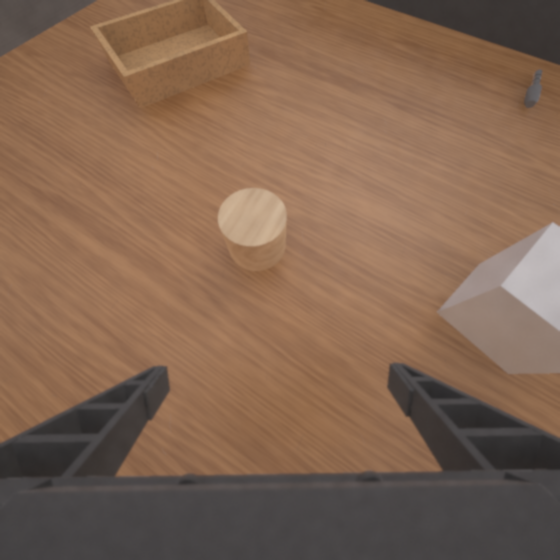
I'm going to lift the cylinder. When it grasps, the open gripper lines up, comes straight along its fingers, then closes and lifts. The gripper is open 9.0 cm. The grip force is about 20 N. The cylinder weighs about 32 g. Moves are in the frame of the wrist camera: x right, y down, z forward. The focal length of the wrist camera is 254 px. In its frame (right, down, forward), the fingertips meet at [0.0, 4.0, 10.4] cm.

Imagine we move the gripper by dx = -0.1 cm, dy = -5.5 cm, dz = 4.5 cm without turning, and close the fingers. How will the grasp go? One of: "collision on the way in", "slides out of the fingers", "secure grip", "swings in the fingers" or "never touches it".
never touches it
